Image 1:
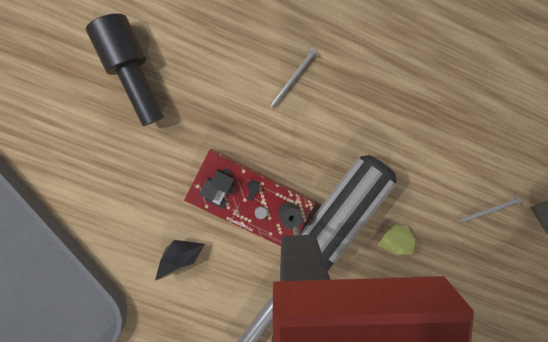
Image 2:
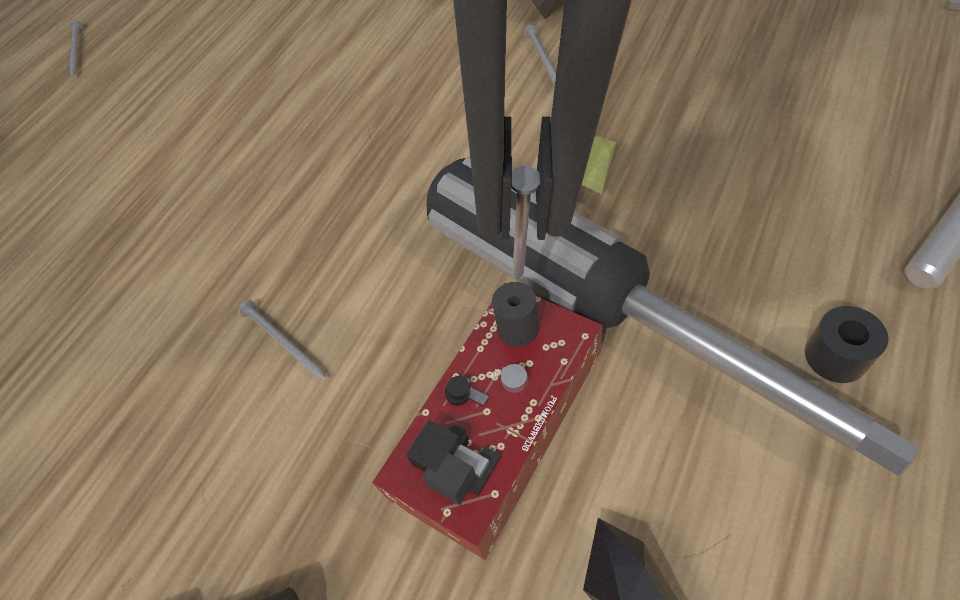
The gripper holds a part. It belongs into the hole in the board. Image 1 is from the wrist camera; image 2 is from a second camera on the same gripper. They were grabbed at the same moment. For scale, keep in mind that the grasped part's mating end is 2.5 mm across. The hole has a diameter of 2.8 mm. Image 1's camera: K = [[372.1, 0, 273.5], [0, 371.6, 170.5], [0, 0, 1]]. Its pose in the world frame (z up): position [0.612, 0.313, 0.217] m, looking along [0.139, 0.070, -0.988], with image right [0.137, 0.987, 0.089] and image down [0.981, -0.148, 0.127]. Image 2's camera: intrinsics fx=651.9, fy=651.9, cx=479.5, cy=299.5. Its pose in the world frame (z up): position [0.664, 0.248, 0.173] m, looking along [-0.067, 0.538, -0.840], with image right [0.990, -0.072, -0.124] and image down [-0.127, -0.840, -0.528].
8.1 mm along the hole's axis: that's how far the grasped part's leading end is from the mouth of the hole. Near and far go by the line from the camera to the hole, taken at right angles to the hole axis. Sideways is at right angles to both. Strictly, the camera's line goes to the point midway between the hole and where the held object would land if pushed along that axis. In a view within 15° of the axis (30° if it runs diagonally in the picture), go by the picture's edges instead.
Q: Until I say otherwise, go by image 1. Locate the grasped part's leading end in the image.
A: [295, 226]

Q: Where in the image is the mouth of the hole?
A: [292, 218]

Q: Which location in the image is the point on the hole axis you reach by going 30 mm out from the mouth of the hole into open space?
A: [301, 237]

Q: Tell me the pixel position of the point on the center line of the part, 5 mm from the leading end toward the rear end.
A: [296, 230]

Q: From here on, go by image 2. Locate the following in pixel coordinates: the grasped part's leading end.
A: [517, 279]

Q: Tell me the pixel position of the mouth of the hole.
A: [513, 300]

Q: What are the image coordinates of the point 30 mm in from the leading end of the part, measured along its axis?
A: [523, 205]

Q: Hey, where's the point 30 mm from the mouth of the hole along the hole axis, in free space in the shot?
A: [501, 222]

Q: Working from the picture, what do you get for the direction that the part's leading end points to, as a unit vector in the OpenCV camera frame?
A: [0.02, 0.44, 0.90]

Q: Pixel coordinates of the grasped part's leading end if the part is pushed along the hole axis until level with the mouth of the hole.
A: [520, 298]

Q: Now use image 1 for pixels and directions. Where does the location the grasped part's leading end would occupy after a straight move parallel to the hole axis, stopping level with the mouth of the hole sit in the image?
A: [293, 221]

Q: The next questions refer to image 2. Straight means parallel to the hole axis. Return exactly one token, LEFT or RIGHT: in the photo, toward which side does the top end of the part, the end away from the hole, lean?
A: RIGHT

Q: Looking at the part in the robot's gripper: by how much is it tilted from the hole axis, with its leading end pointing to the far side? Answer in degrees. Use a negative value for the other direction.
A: 6

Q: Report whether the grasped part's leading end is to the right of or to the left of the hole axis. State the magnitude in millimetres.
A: Right, 1.6 mm
